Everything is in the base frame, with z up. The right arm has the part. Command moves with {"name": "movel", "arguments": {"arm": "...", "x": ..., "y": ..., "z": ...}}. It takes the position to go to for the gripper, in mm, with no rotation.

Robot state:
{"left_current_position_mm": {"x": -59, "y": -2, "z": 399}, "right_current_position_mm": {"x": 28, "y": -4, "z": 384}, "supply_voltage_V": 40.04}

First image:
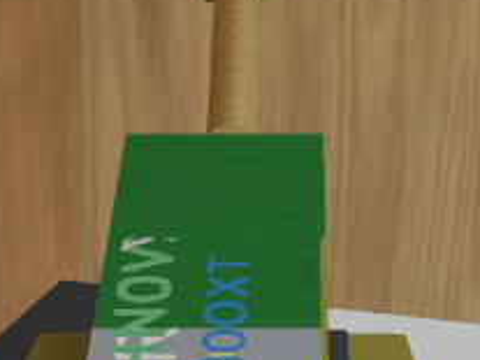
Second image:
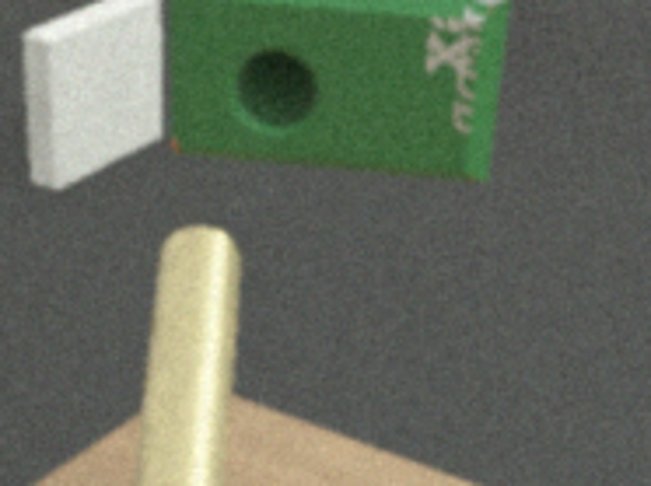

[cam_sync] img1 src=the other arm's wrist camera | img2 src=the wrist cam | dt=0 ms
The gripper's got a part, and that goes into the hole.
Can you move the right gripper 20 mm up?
{"name": "movel", "arguments": {"arm": "right", "x": 28, "y": -4, "z": 404}}
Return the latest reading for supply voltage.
40.04 V
